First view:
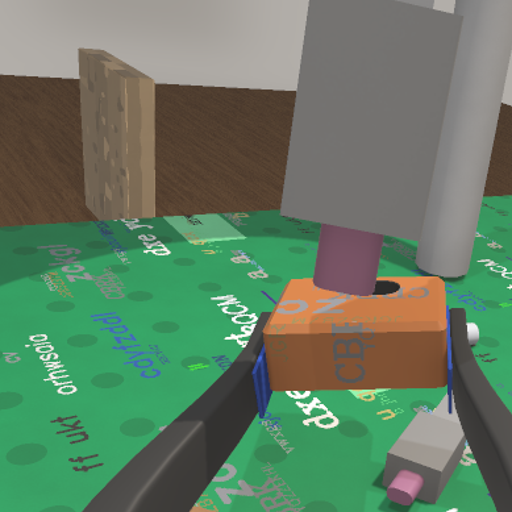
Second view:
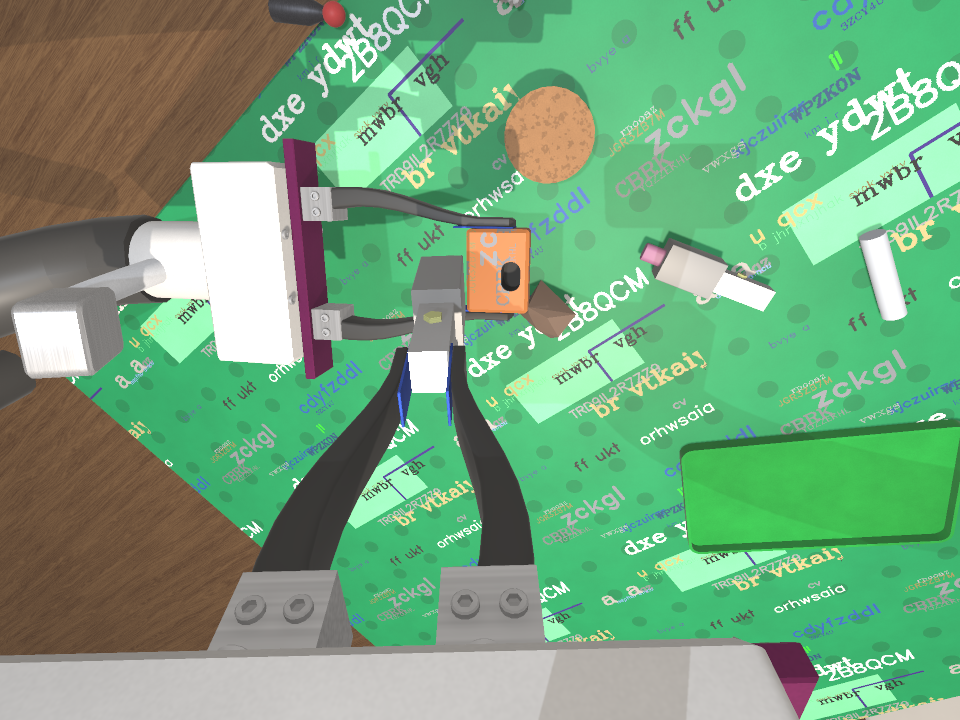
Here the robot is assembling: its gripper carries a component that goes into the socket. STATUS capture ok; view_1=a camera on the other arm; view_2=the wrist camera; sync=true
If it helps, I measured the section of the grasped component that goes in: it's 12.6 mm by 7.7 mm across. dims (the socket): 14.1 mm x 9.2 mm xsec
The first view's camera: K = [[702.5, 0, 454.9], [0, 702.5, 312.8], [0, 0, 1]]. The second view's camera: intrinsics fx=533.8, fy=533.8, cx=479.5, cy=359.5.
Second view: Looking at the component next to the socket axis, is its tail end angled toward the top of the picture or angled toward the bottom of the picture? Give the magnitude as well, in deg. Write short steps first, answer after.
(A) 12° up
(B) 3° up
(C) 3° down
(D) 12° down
Tip at (445, 273)
50 mm back along its center line: (438, 316)
If it were straight, that would be at (419, 290)
The difference has a component of 26.5 px toward the bottom of the picture
At about 2.51 px/mm, that's 26.5 / 2.51 = 10.6 mm
Its tail end leans asin(10.6 / 50) = 12° that way, so its tip points toward the top of the picture
Answer: D
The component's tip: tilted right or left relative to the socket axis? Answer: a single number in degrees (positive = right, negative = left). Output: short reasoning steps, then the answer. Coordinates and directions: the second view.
Tip at (445, 273)
50 mm back along its center line: (438, 316)
If it were straight, that would be at (419, 290)
The difference has a component of 17.6 px right
At about 2.48 px/mm, that's 17.6 / 2.48 = 7.1 mm
Its tail end leans asin(7.1 / 50) = 8° that way, so its tip points left
Answer: -8
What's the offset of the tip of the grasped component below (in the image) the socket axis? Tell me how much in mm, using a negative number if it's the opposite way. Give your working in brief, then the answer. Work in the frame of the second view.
Tip at (445, 273), socket at (510, 276)
Gap along the axis ≈ 12.3 mm
Pushed straight in, it lands at (450, 270)
Its miss has a component of 5.5 px toward the top of the picture
Scale that way ≈ 2.02 px/mm
Offset = 5.5 / 2.02 = 2.7 mm
Answer: -2.7
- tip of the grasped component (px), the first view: (343, 288)
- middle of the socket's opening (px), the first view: (371, 287)
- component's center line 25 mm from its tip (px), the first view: (363, 166)
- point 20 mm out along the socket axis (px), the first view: (366, 210)
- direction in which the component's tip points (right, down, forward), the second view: [0.00, -0.48, 0.87]
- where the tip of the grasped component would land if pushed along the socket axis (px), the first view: (347, 342)
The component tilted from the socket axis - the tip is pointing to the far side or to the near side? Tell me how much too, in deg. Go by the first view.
near side, 7°
